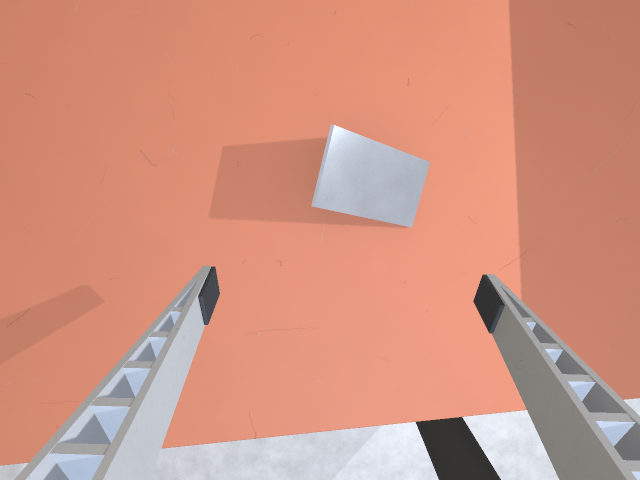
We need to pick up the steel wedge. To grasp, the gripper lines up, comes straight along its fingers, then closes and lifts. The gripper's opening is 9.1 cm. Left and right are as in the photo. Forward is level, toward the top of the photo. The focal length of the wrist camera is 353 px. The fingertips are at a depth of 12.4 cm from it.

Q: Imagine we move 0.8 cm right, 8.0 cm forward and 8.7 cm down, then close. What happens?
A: The fingers miss it, and close on air.

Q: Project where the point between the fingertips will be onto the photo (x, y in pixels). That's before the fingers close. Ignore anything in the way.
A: (352, 105)

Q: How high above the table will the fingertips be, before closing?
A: 4.7 cm
